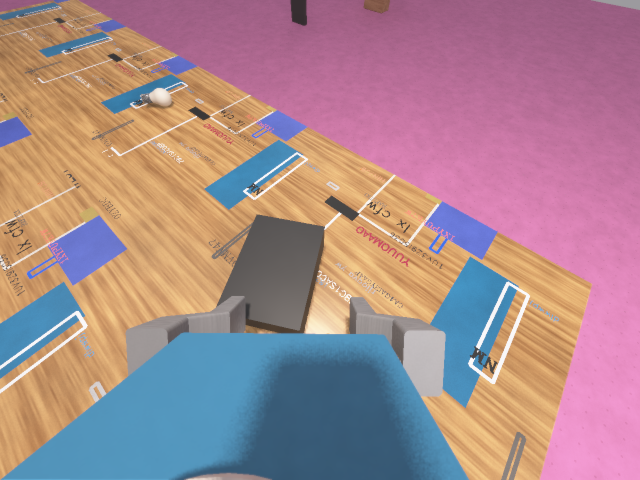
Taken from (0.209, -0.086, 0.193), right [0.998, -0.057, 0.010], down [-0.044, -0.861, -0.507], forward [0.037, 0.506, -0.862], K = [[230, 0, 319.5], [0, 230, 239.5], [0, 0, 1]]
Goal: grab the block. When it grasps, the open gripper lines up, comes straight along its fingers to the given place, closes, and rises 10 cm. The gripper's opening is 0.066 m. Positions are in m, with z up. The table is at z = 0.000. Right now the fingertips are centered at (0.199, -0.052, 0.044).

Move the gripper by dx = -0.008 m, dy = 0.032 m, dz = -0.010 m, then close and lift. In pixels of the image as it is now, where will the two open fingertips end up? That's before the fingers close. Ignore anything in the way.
(242, 273) and (332, 274)

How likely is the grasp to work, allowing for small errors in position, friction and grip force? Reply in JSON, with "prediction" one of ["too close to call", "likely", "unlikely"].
{"prediction": "unlikely"}
